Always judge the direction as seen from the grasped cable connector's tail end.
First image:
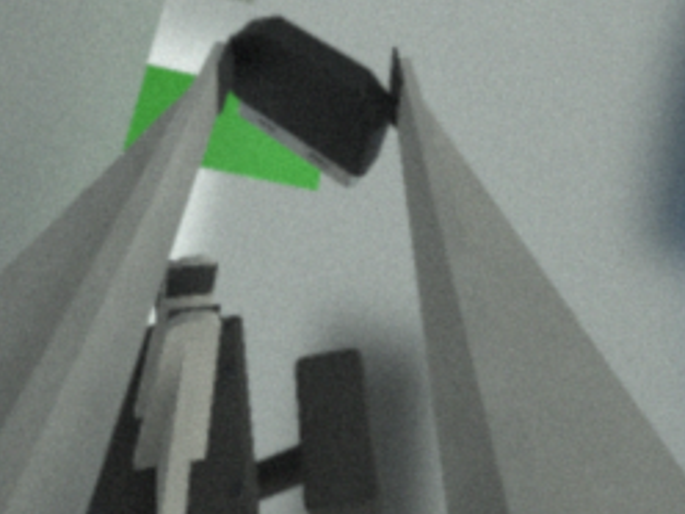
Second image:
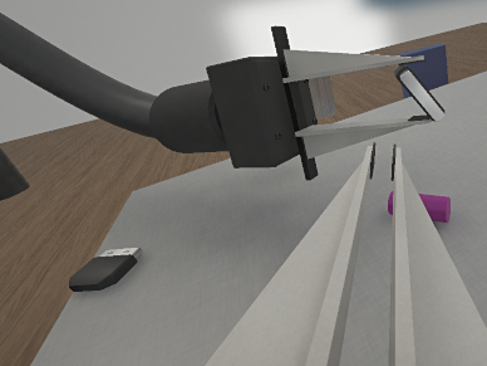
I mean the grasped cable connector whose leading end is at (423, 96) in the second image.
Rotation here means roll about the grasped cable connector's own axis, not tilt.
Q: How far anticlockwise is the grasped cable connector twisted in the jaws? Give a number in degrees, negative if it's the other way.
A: -31.0
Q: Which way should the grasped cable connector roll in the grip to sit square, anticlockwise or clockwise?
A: anticlockwise
